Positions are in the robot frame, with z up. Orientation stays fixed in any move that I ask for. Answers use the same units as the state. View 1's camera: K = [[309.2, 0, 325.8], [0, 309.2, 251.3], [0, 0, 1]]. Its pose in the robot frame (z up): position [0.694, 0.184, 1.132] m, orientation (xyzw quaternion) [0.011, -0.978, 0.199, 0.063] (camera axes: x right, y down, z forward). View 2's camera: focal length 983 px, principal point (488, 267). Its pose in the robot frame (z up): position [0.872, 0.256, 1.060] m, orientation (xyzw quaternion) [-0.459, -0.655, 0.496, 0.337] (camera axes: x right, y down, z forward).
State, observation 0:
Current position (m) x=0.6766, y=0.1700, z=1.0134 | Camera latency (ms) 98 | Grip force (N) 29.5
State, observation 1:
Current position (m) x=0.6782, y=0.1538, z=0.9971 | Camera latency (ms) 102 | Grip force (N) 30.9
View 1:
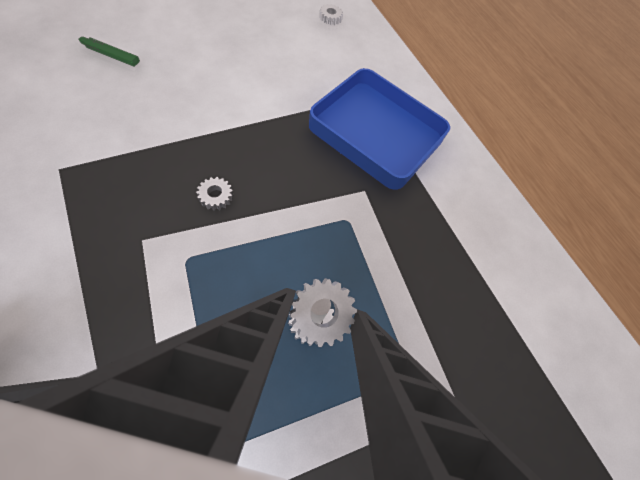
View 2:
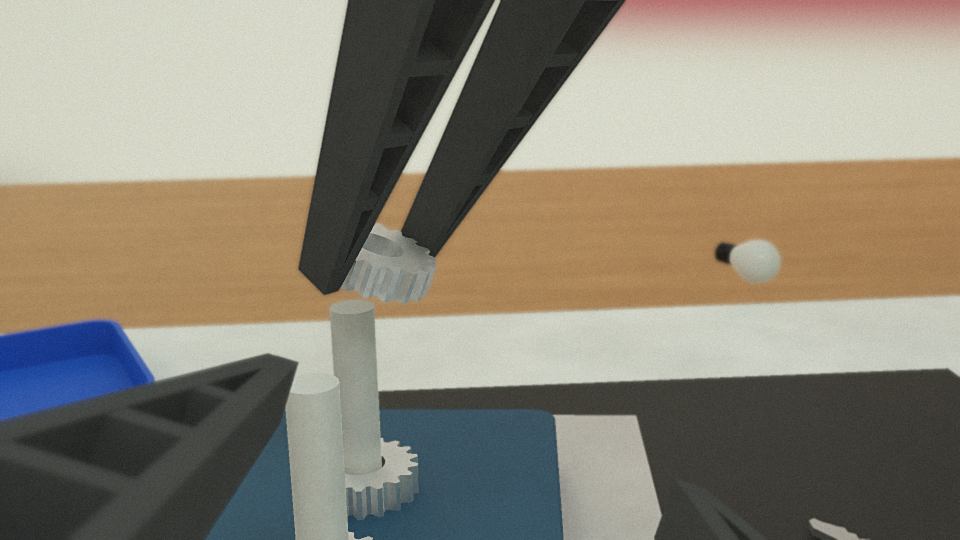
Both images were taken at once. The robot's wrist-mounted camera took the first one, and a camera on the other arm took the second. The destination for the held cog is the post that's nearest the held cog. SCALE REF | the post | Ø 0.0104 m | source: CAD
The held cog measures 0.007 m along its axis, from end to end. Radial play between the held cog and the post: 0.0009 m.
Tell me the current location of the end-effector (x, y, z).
x=0.6782, y=0.1538, z=0.9971
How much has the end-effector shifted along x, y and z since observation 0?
x=0.0016, y=-0.0162, z=-0.0163
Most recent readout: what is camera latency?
102 ms
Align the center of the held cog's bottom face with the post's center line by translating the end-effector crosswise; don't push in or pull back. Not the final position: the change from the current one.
x=-0.0003, y=-0.0048, z=0.0000
